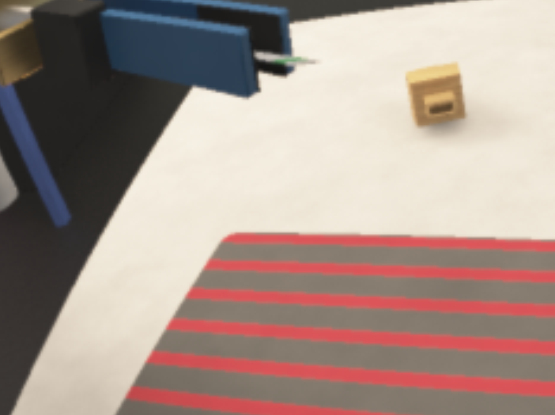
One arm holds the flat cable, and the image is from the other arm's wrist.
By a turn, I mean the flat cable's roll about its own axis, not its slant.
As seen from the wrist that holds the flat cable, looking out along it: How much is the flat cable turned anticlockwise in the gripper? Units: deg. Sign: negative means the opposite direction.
+18

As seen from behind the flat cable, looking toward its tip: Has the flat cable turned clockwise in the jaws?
no
